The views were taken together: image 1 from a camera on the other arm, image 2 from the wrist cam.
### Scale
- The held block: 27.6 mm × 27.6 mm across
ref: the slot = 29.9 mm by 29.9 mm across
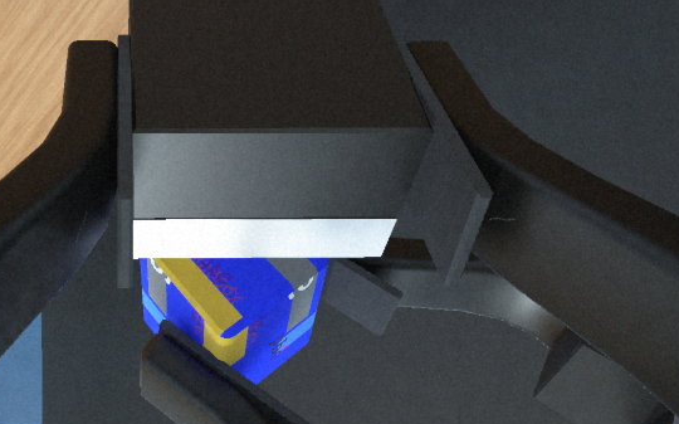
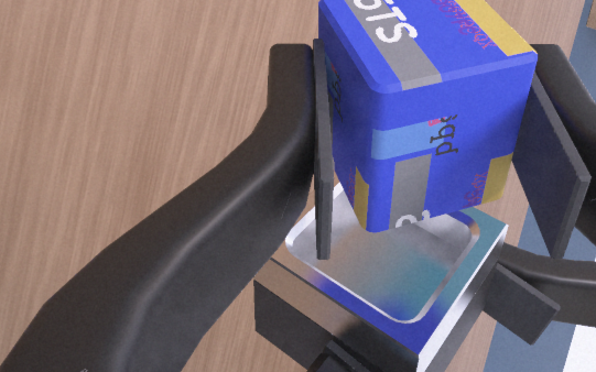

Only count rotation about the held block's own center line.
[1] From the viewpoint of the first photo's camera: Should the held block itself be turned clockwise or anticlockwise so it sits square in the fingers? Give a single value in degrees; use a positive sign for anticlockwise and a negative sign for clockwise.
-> 17
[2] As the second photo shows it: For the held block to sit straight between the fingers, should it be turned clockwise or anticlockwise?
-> clockwise
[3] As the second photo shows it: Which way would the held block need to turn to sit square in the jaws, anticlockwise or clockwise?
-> clockwise
